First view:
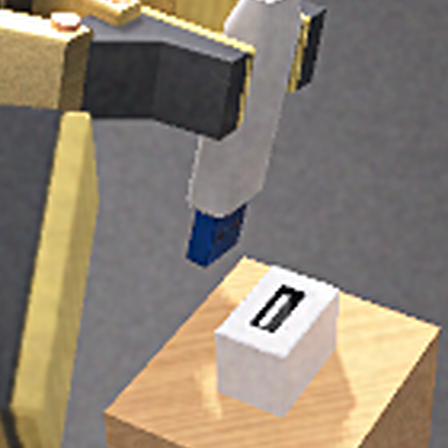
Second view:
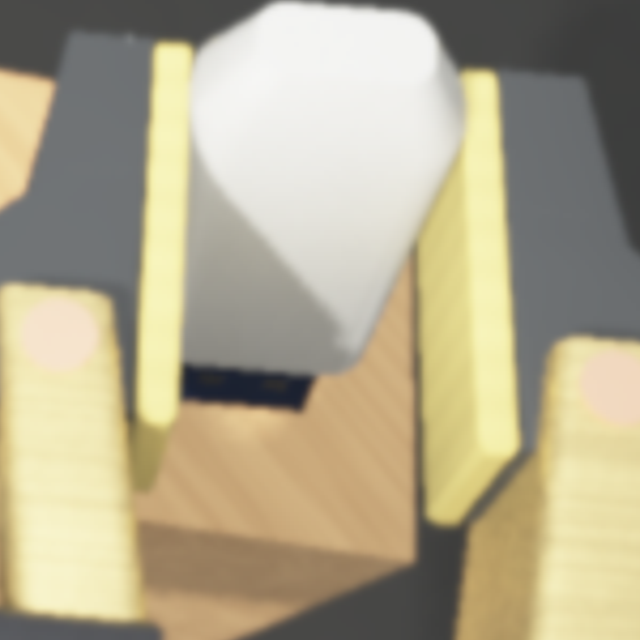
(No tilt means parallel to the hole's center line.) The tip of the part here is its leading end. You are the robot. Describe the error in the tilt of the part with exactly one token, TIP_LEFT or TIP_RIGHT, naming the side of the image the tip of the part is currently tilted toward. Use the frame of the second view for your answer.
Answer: TIP_RIGHT
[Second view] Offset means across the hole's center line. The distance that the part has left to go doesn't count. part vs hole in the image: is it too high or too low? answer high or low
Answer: low
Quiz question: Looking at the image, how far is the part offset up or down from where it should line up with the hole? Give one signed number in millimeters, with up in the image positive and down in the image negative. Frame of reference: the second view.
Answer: -14.2 mm
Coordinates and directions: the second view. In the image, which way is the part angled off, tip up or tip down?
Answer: Tip down
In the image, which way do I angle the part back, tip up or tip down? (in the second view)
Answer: Tip up
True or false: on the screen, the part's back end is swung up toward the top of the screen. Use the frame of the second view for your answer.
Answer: True
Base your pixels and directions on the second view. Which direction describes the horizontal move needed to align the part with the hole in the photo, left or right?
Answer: Right
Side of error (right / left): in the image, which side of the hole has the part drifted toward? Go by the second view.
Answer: Left
